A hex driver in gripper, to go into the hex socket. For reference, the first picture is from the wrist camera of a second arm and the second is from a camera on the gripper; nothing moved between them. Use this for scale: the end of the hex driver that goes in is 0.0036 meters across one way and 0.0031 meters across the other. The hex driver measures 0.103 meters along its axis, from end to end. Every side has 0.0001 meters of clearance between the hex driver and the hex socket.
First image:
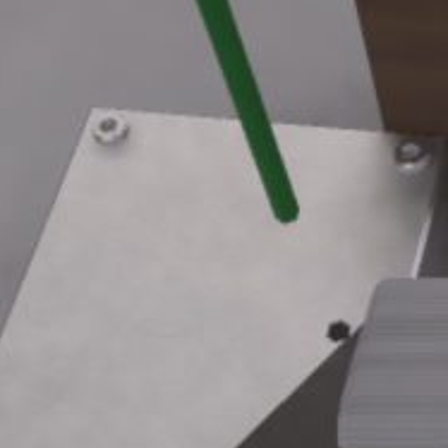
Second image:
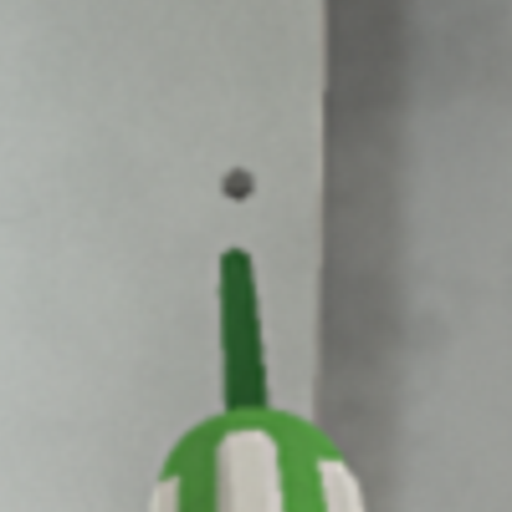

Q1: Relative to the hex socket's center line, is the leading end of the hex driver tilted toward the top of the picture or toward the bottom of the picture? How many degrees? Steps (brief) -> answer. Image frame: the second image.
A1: Leading end at x=235, y=263
50 mm back along its center line: x=248, y=425
If it were straight, that would be at x=245, y=389
The difference has a component of 36.2 px toward the bottom of the picture
At about 12.59 px/mm, that's 36.2 / 12.59 = 2.9 mm
Its tail end leans asin(2.9 / 50) = 3° that way, so its leading end points toward the top of the picture
=> Up, 3°
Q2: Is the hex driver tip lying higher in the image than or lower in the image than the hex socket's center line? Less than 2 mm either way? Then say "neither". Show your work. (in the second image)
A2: Leading end at x=235, y=263, hex socket at x=238, y=184
Gap along the axis ≈ 33.2 mm
Pushed straight in, it lands at x=230, y=207
Its miss has a component of 23.2 px toward the bottom of the picture
Scale that way ≈ 8.62 px/mm
Offset = 23.2 / 8.62 = 2.7 mm
=> Lower
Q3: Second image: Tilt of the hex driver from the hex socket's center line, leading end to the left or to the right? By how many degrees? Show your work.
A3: Leading end at x=235, y=263
50 mm back along its center line: x=248, y=425
If it were straight, that would be at x=245, y=389
The difference has a component of 2.9 px to the right
At about 13.18 px/mm, that's 2.9 / 13.18 = 0.2 mm
Its tail end leans asin(0.2 / 50) = 0° that way
=> 0°
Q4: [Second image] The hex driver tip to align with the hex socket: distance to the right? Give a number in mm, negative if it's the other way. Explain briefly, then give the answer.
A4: Leading end at x=235, y=263, hex socket at x=238, y=184
Gap along the axis ≈ 33.2 mm
Pushed straight in, it lands at x=230, y=207
Its miss has a component of 7.6 px to the left
Scale that way ≈ 8.77 px/mm
Offset = 7.6 / 8.77 = 0.9 mm
=> 0.9
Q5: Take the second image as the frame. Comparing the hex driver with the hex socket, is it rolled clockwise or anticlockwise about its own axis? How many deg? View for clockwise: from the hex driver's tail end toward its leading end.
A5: Hard to tell from this view: somewhere between 11° clockwise and 16° anticlockwise. A closer look or another angle would help.
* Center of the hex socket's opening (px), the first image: x=338, y=331
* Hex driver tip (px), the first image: x=287, y=214
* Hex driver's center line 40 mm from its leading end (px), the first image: x=223, y=33
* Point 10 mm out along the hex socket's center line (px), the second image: x=239, y=198
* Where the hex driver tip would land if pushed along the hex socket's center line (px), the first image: x=328, y=345
